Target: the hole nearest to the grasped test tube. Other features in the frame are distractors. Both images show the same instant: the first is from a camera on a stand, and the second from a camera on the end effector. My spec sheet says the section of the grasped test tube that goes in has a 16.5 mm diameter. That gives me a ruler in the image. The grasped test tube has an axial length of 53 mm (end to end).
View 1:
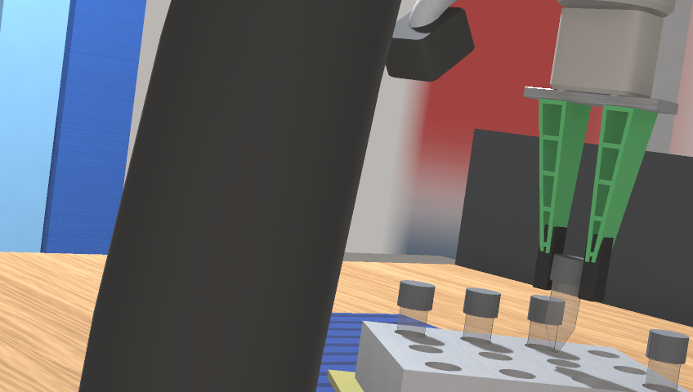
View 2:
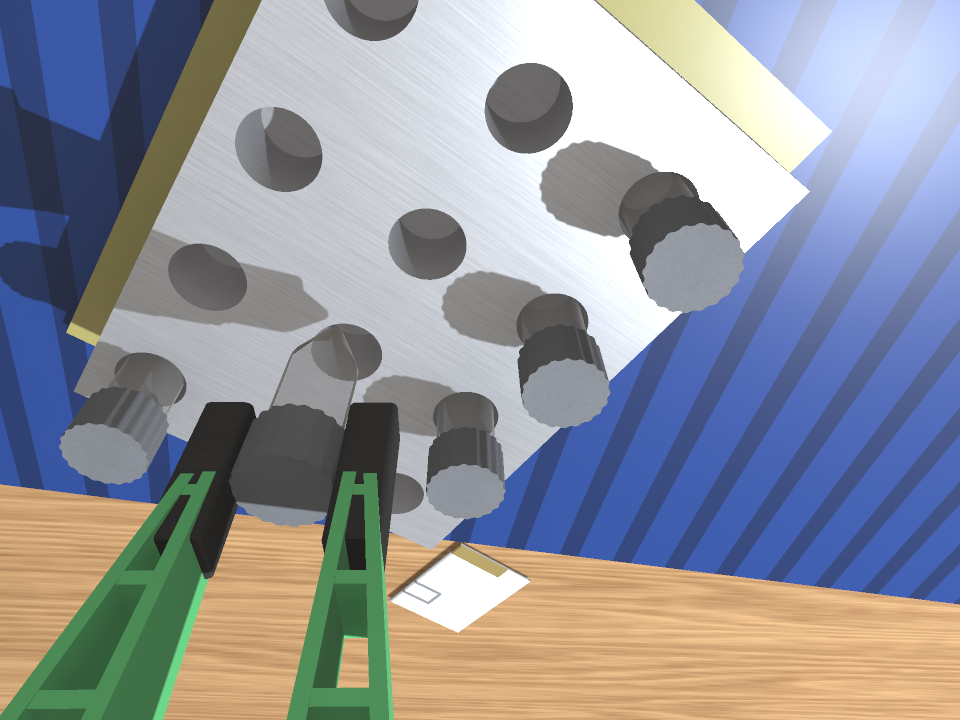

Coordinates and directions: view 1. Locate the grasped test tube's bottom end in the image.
(555, 351)
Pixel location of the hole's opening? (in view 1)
(563, 363)
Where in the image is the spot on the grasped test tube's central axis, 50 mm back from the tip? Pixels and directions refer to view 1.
(571, 263)
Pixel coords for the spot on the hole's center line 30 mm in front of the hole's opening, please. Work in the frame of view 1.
(571, 310)
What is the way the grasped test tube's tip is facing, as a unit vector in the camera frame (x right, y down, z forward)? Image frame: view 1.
[-0.17, 0.98, 0.07]
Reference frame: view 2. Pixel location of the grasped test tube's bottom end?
(335, 333)
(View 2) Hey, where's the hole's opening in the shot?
(346, 353)
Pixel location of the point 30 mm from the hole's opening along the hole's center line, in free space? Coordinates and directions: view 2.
(328, 426)
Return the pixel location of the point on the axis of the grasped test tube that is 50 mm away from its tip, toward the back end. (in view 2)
(287, 479)
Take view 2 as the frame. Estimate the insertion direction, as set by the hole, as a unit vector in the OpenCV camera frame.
[-0.02, -0.59, 0.81]
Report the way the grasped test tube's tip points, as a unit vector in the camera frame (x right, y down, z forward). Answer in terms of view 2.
[0.01, -0.60, 0.80]
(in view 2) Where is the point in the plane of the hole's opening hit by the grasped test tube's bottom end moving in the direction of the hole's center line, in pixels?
(339, 318)
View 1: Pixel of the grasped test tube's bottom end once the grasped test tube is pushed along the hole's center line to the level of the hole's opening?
(553, 364)
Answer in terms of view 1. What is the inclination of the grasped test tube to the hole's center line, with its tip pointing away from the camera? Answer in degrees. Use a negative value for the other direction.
0
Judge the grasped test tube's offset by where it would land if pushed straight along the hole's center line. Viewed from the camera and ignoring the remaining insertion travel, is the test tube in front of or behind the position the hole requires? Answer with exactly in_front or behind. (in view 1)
in_front
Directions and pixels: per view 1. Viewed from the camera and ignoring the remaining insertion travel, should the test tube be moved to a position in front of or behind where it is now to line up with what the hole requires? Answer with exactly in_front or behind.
behind
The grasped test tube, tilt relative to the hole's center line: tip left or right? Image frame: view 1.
left
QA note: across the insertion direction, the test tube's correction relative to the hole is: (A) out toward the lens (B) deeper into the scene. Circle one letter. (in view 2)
B
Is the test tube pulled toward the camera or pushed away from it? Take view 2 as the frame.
pulled
